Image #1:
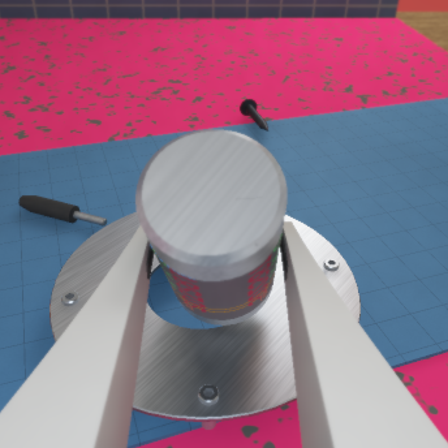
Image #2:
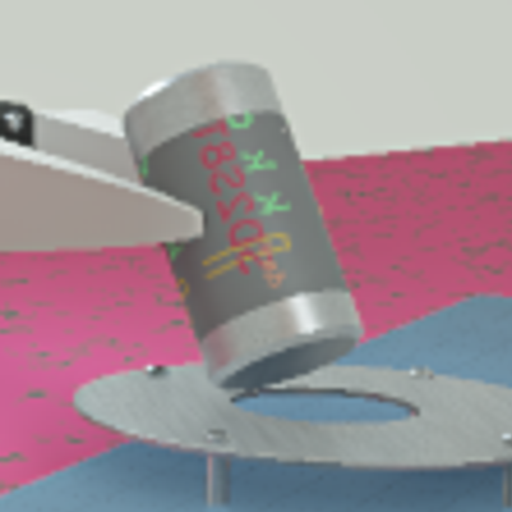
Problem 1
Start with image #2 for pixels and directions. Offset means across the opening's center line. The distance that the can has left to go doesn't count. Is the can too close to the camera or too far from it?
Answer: Too close
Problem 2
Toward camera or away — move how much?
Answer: 3.7 mm away from the camera.
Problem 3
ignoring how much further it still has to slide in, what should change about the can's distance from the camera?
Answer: make it farther
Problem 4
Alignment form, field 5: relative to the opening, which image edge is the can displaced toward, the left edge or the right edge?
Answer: Left edge
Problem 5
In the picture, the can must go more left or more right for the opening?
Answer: More right
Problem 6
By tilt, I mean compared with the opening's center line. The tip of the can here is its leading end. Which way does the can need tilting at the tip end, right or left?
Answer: Left
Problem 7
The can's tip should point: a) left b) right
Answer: a
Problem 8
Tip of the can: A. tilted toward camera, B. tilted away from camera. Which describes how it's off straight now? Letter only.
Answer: A
